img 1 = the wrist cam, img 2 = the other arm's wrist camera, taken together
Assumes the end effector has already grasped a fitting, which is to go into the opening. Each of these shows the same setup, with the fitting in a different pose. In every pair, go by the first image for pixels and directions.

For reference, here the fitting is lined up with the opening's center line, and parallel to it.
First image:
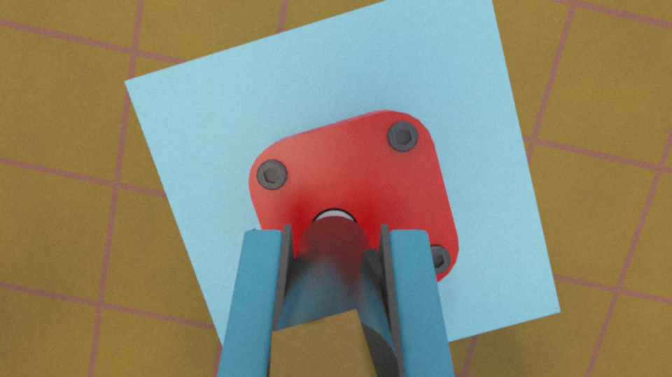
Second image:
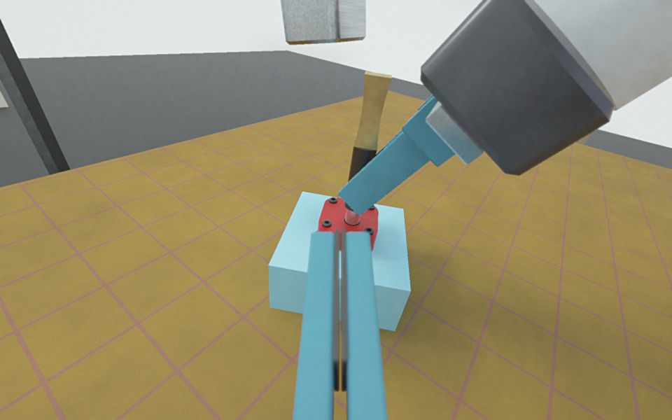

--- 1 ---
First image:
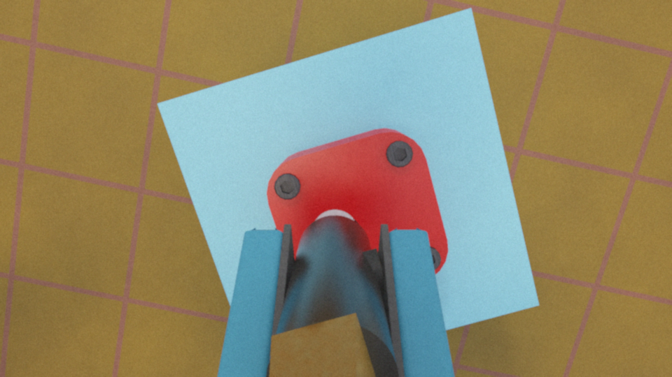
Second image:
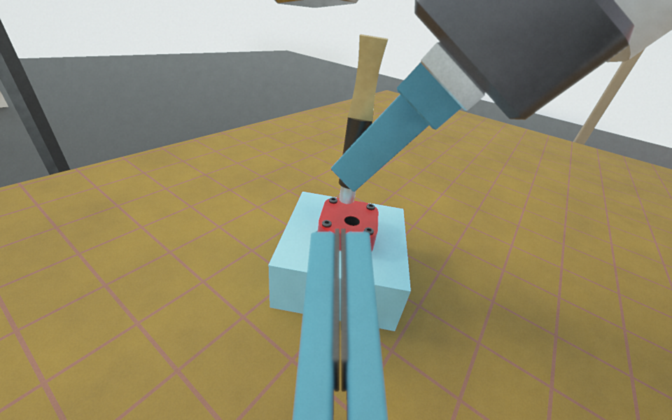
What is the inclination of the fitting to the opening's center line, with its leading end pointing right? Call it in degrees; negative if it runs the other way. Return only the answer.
0
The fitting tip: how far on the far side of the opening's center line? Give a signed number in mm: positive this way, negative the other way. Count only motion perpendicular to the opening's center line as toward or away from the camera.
-5.1
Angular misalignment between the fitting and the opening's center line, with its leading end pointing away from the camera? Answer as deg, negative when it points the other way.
0
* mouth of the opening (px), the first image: (340,235)
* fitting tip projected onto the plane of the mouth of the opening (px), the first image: (335,213)

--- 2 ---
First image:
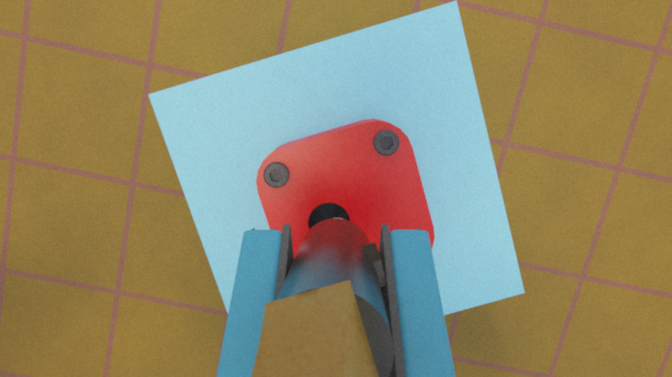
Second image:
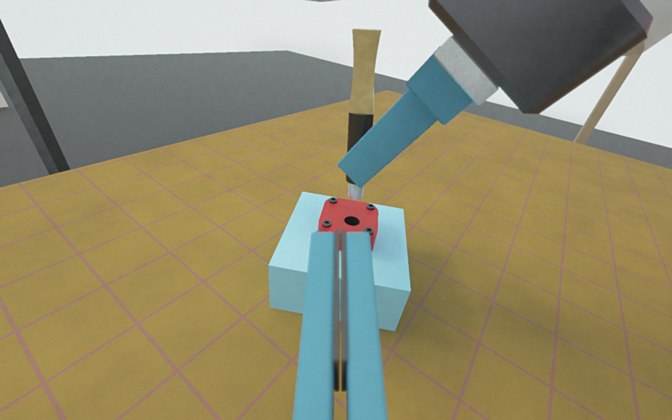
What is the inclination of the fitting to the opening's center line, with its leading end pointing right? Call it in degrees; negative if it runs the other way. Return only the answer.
2
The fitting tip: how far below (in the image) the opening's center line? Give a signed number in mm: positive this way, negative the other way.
-1.1
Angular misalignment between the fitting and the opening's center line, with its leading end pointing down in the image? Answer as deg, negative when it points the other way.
5
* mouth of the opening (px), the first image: (329,223)
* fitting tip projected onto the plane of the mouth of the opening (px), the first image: (336,218)

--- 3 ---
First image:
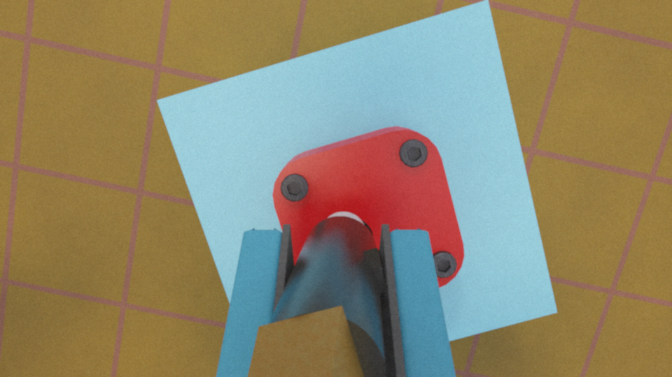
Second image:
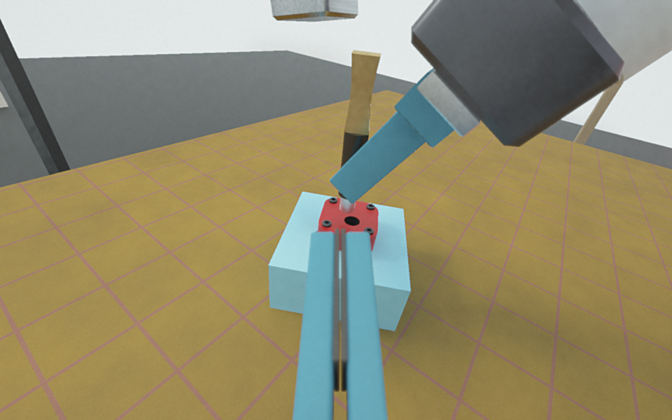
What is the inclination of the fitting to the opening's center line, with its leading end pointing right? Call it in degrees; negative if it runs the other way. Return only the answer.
3
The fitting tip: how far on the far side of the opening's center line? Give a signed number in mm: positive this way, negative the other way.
-4.0
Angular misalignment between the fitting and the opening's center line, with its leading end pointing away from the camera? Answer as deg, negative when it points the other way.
1
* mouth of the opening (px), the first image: (350,239)
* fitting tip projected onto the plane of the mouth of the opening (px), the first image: (342,222)

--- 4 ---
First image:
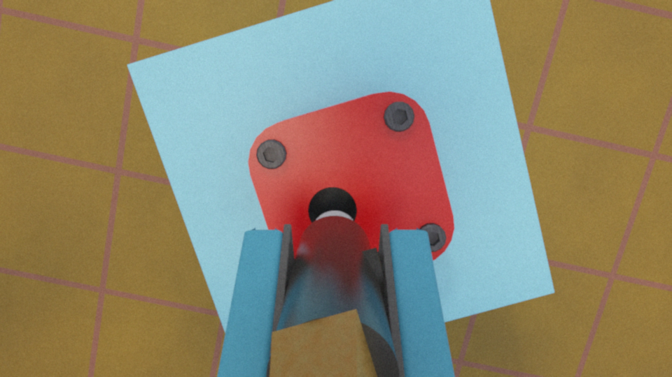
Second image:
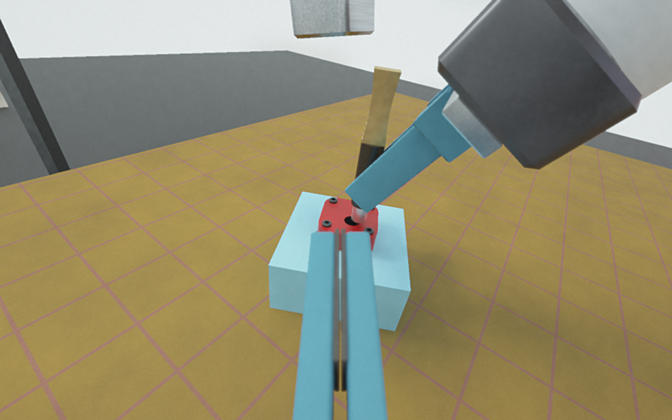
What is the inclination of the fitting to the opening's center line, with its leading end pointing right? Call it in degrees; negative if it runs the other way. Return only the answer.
0
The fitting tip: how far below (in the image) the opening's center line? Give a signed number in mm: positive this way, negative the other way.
3.6
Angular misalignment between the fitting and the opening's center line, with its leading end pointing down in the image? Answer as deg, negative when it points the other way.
0
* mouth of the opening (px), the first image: (332,210)
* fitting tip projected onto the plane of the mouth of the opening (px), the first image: (334,228)
